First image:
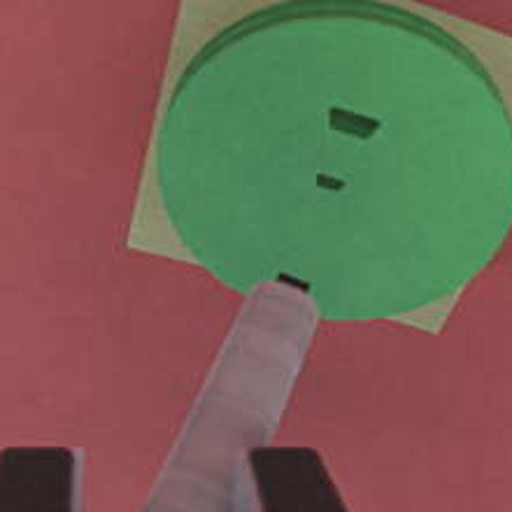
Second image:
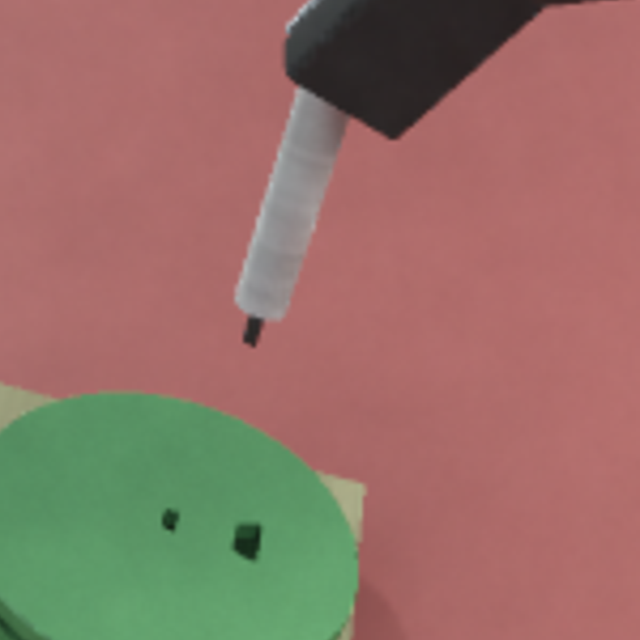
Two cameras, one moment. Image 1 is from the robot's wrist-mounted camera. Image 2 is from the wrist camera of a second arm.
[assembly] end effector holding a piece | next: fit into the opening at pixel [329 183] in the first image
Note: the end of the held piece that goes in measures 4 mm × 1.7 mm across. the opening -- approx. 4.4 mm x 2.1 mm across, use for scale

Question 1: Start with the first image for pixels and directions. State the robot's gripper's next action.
Tilt the piece's rear end 12 deg to the right and 4 deg further from the camera, pivoting on its tip. Shift the piece 4.2 mm to the right and 4.2 mm further from the camera. Then guide it straight in.
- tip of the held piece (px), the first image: (293, 282)
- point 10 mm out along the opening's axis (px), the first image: (328, 222)
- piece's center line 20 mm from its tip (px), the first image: (246, 390)
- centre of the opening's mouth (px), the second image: (170, 519)
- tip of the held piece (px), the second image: (249, 339)
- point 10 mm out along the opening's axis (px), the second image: (187, 467)
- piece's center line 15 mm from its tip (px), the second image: (284, 228)
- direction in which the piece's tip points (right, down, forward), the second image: [-0.31, 0.76, 0.57]
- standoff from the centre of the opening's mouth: 28.6 mm
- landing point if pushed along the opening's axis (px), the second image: (196, 499)
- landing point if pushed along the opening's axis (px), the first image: (301, 157)

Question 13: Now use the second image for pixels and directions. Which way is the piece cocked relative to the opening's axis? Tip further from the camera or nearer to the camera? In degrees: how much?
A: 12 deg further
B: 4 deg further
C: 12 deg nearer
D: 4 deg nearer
C

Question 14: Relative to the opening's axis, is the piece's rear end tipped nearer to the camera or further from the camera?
further
